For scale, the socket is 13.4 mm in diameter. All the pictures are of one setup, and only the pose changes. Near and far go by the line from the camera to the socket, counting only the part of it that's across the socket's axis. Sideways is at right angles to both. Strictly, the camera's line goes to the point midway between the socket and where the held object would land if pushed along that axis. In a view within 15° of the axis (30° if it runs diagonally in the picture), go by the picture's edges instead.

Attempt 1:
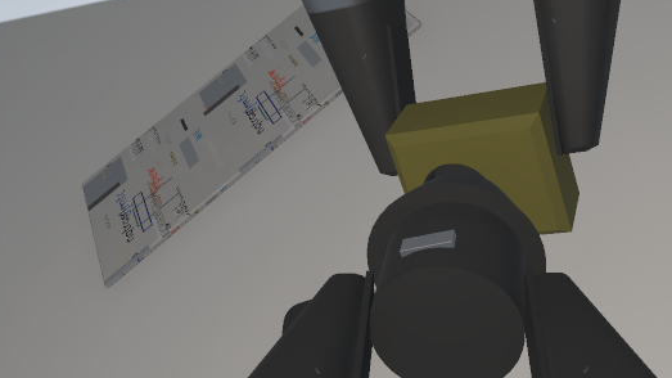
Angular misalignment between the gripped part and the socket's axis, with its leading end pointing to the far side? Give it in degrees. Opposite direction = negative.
3
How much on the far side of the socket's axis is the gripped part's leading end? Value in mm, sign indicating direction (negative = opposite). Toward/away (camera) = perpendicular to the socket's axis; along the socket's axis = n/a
-5.1
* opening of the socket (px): (458, 196)
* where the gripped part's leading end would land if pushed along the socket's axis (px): (471, 178)

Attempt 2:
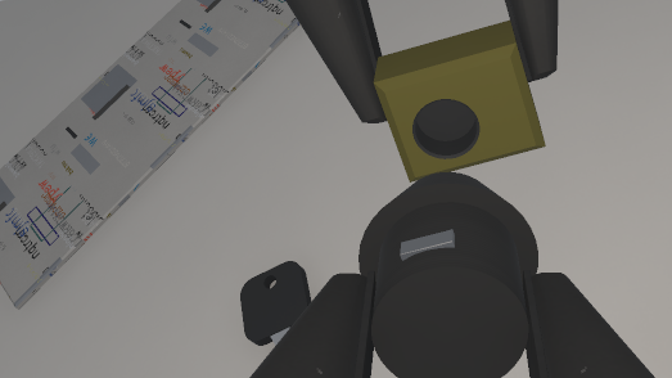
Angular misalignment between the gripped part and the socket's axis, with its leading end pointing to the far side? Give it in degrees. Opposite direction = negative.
0
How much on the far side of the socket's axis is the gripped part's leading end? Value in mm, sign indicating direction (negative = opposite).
0.0
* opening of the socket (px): (446, 129)
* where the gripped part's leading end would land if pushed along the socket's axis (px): (446, 129)

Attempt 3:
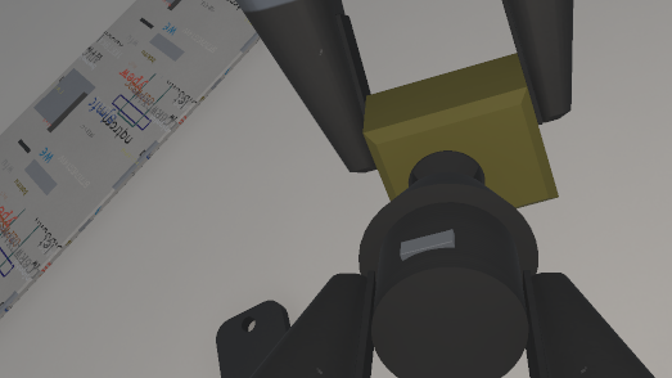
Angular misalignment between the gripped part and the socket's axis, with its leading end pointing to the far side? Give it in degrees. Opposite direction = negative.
4
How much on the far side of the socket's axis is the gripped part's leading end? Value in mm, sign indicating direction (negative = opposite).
0.1
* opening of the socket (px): (446, 183)
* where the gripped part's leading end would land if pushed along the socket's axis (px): (446, 183)

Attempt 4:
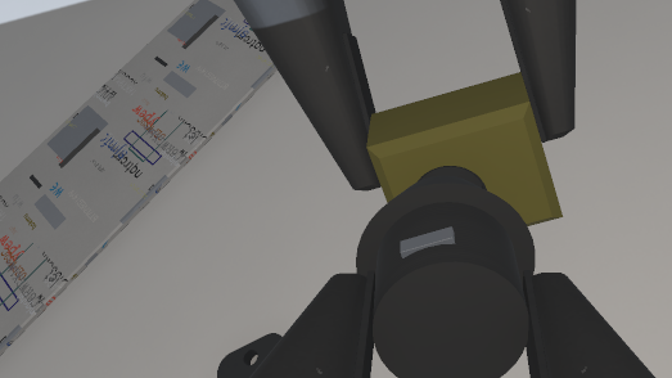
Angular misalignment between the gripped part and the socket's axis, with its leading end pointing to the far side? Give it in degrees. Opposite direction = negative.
1
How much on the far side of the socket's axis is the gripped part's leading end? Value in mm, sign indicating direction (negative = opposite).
-1.2
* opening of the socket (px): (449, 199)
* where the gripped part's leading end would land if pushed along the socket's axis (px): (440, 194)

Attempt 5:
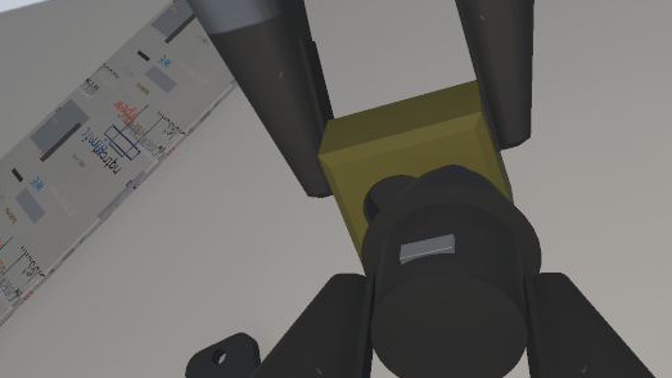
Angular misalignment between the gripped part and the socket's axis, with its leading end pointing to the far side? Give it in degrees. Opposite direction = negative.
-4
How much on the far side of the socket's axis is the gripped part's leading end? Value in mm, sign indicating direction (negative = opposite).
-5.6
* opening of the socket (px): (401, 208)
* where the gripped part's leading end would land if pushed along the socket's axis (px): (453, 183)

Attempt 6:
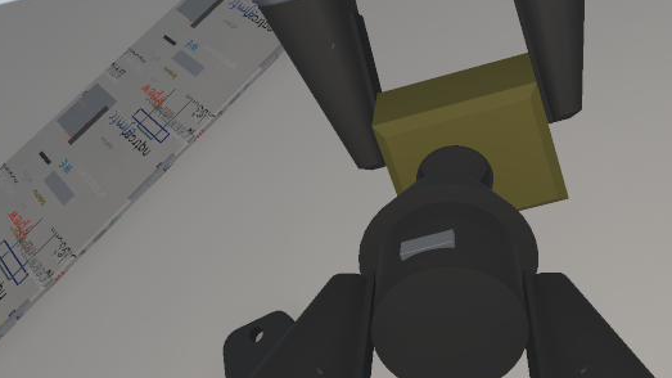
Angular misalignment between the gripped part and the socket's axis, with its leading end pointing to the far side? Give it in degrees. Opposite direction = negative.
0
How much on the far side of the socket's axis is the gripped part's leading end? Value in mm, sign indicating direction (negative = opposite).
1.4
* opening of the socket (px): (454, 179)
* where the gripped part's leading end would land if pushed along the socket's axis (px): (447, 186)

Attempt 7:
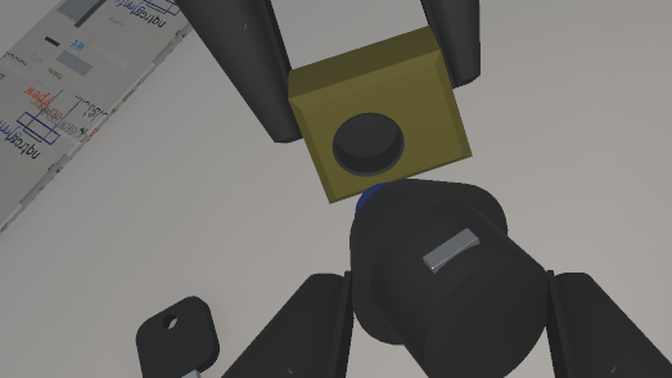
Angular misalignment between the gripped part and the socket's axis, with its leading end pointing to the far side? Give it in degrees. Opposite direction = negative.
-3
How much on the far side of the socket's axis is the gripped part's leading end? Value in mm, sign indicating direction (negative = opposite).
2.2
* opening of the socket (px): (368, 145)
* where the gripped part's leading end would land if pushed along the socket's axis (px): (369, 154)
